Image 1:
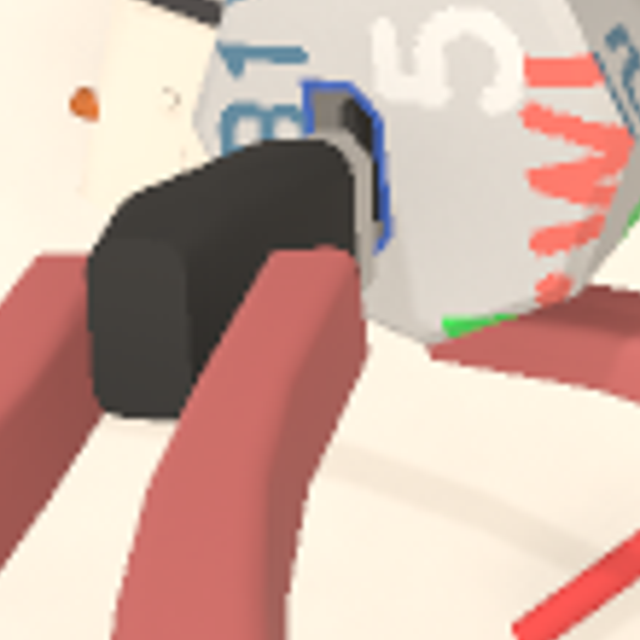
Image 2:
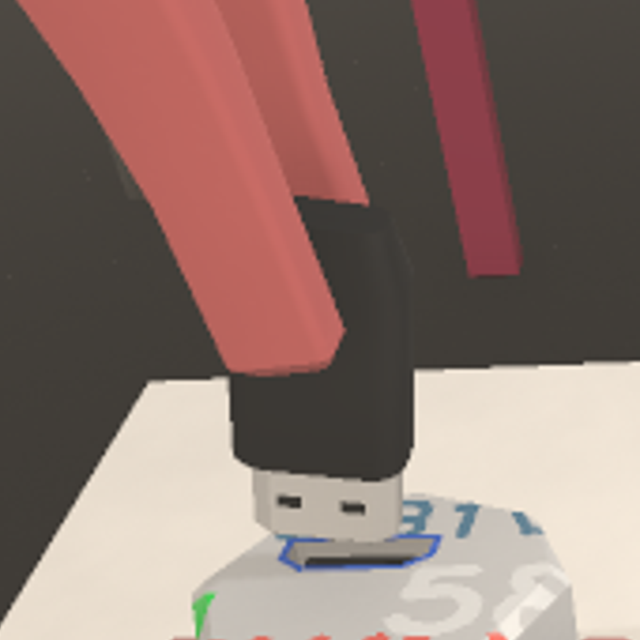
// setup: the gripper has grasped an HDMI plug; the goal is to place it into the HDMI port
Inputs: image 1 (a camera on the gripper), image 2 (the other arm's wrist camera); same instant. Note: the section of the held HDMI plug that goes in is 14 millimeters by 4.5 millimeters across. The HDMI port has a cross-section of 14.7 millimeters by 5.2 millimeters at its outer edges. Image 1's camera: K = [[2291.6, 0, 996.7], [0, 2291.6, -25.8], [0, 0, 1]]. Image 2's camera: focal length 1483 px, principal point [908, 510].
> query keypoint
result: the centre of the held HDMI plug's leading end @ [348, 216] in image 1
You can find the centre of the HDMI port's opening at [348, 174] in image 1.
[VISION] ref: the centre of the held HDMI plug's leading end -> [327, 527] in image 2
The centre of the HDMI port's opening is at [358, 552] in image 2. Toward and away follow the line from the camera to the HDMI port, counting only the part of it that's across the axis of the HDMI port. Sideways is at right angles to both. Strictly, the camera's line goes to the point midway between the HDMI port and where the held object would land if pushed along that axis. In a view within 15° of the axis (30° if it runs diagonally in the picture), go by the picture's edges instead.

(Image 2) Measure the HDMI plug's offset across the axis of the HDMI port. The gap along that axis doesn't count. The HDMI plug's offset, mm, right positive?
-2 mm

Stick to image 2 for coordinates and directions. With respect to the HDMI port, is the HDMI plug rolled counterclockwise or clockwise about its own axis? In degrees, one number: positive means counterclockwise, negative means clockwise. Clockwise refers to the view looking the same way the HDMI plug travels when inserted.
2

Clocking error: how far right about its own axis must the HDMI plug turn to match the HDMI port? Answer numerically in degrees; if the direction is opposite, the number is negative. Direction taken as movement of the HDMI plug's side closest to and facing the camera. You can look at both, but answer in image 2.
-2

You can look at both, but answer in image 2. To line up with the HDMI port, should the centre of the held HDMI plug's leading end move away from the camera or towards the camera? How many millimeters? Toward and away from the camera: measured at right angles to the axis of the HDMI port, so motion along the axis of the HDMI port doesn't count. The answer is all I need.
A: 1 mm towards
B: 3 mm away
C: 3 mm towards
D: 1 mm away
D

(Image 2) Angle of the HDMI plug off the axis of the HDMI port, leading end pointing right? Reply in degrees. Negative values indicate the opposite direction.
-8

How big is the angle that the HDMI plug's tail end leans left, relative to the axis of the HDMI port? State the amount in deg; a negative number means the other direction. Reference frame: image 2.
-8

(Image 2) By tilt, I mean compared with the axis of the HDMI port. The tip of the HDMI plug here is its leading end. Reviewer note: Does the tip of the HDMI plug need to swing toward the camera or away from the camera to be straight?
The tip needs to swing 6° toward the camera.

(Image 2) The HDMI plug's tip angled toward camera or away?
away
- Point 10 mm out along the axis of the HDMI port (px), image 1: [293, 220]
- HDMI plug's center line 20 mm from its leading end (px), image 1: [237, 276]
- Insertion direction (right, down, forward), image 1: [0.16, -0.28, 0.95]
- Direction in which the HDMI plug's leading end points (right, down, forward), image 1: [0.12, -0.11, 0.99]
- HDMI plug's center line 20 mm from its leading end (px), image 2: [322, 355]
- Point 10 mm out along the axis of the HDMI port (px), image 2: [341, 469]
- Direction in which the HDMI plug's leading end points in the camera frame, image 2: [-0.18, 0.84, 0.52]
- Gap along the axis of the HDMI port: 4 mm
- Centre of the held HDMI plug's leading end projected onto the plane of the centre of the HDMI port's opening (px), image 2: [334, 561]
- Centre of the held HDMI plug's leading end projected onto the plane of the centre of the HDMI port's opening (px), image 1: [369, 198]

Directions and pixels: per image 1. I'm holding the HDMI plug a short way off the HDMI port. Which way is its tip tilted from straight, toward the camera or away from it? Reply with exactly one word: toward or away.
away

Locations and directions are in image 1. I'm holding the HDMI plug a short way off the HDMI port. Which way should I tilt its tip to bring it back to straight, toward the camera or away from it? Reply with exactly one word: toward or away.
toward

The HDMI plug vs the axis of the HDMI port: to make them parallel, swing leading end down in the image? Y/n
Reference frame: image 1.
No

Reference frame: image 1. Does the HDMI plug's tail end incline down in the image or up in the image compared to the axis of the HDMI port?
Up
